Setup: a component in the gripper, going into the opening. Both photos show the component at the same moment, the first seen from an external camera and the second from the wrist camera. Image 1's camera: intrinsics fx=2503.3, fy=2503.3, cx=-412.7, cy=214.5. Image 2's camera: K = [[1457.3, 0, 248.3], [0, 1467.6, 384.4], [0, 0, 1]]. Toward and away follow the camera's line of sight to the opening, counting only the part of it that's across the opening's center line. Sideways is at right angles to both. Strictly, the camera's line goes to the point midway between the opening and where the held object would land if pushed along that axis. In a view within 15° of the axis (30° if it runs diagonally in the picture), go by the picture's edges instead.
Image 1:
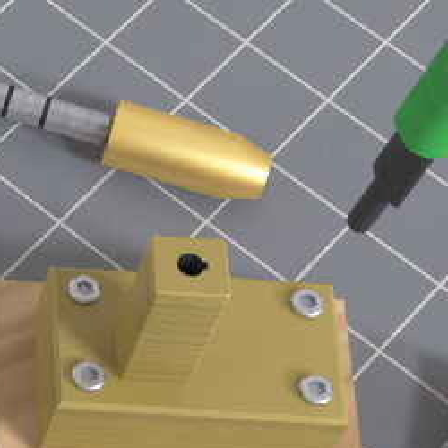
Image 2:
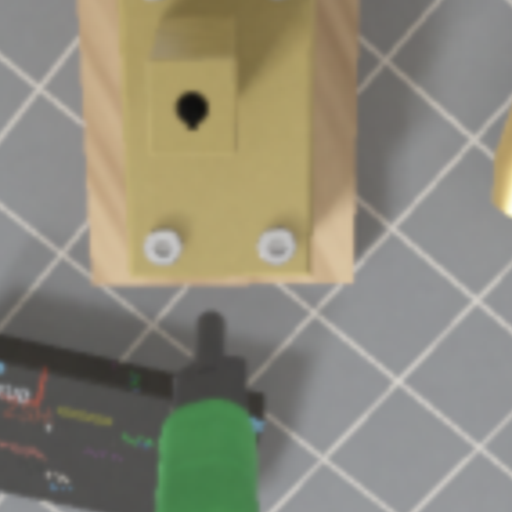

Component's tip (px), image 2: [210, 324]
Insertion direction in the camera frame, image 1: [-0.02, 0.53, 0.85]

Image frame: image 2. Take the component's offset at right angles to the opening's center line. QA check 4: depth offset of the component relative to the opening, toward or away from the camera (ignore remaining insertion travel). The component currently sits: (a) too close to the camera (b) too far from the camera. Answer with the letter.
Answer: b

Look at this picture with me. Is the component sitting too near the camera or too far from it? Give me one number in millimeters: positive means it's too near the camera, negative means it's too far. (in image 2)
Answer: -23.8 mm
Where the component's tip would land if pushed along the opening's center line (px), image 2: [212, 290]

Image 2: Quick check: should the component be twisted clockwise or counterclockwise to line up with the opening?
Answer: clockwise
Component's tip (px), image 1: [358, 222]
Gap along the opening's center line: 12.2 mm
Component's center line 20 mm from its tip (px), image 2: [209, 406]
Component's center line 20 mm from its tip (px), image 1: [408, 154]
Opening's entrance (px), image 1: [190, 264]
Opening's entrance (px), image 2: [192, 108]
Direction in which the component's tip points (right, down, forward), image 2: [-0.01, -0.50, 0.87]

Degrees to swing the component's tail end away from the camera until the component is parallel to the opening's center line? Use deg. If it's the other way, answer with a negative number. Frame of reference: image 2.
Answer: -6

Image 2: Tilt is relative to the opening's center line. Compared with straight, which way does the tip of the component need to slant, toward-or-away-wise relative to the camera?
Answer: Away from the camera
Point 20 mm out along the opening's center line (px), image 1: [218, 199]
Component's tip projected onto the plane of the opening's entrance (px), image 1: [337, 262]

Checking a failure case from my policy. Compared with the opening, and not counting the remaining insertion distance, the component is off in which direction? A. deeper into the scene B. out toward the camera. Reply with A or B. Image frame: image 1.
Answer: A

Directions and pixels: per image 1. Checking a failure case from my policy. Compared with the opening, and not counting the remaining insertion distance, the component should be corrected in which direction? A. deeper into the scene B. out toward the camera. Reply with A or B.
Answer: B
